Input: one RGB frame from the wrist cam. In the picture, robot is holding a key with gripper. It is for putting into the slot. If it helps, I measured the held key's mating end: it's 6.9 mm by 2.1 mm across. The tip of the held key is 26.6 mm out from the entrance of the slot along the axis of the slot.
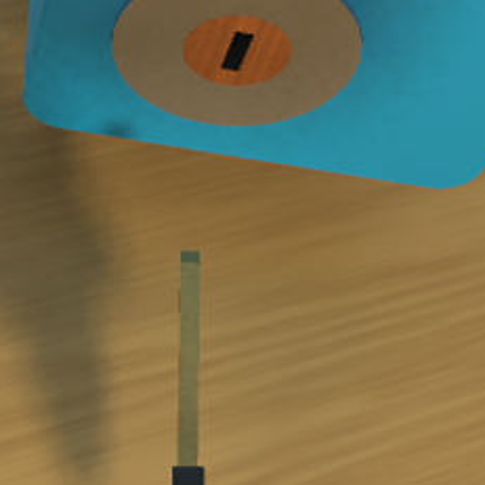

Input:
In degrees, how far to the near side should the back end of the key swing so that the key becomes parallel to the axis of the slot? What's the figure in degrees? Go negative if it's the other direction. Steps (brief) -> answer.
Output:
Tip at (190, 255)
20 mm back along its center line: (187, 417)
If it were straight, that would be at (187, 417)
The difference has a component of 0.0 px to the far side
At about 4.02 px/mm, that's 0.0 / 4.02 = 0.0 mm
Its back end leans asin(0.0 / 20) = 0° that way
Final answer: 0

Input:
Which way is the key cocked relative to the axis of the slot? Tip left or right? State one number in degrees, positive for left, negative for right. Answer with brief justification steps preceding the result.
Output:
Tip at (190, 255)
20 mm back along its center line: (187, 417)
If it were straight, that would be at (187, 417)
The difference has a component of 0.4 px right
At about 9.46 px/mm, that's 0.4 / 9.46 = 0.0 mm
Its back end leans asin(0.0 / 20) = 0° that way
Final answer: 0

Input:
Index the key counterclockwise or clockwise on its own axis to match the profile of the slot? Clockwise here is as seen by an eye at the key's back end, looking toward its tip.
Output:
clockwise
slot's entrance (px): (237, 51)
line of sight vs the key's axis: 59 degrees
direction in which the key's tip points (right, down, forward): [-0.01, -0.90, 0.44]
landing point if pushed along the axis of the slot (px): (193, 65)
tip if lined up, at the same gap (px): (236, 243)
